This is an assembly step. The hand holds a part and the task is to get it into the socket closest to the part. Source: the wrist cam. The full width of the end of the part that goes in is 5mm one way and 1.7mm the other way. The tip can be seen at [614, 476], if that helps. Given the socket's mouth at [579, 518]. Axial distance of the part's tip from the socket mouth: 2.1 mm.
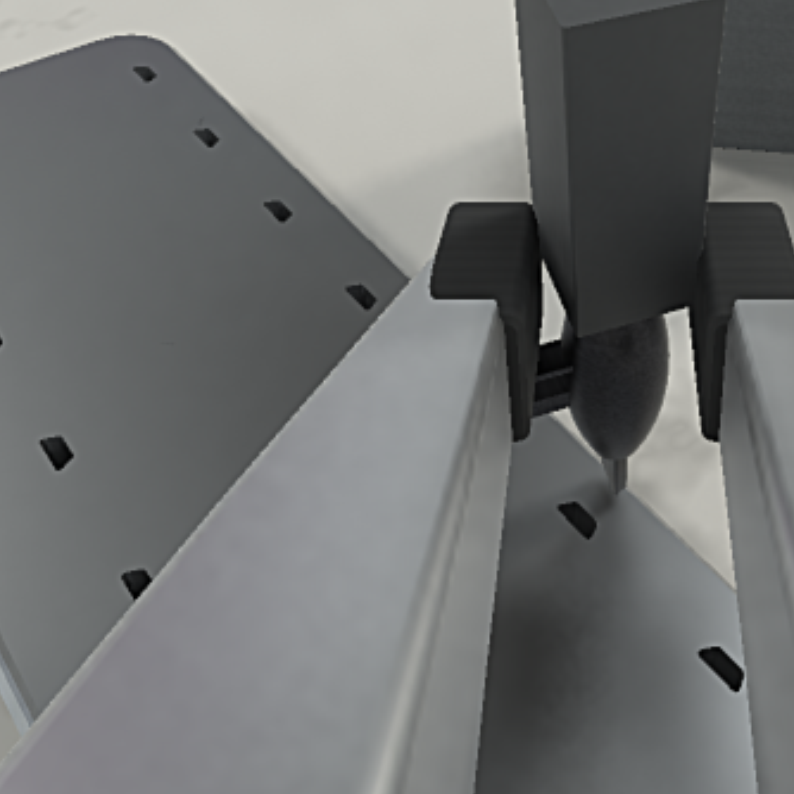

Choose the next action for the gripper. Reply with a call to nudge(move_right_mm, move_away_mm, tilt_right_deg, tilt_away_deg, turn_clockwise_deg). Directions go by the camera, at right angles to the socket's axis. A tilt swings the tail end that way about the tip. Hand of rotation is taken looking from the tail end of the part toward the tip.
nudge(-3.8, -4.4, 2, 4, -21)

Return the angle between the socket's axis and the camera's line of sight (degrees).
33°

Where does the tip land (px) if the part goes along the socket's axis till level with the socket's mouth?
[614, 486]
